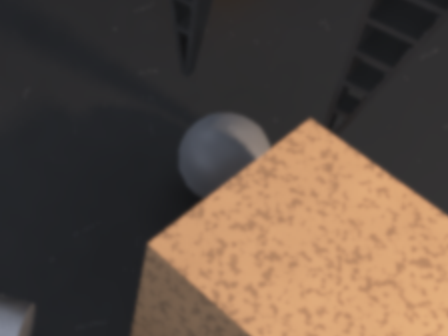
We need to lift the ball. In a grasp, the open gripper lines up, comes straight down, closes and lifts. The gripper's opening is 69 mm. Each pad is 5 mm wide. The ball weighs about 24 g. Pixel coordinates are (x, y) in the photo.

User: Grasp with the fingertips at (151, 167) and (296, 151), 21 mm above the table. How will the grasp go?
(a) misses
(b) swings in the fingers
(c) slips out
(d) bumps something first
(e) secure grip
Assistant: e
